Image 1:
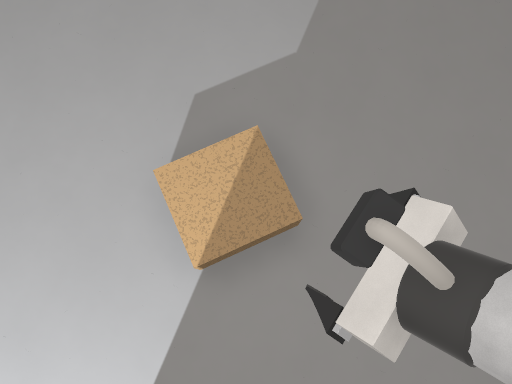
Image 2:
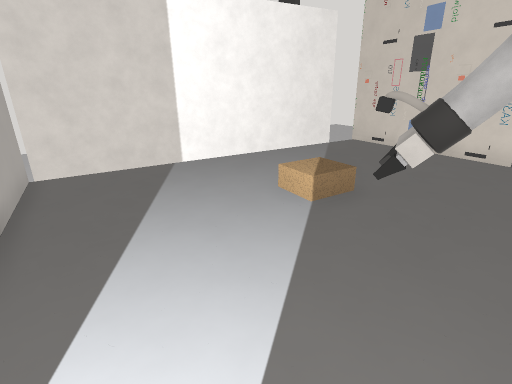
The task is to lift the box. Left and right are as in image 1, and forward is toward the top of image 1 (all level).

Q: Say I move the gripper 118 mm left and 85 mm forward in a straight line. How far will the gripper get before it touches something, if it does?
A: About 67 mm
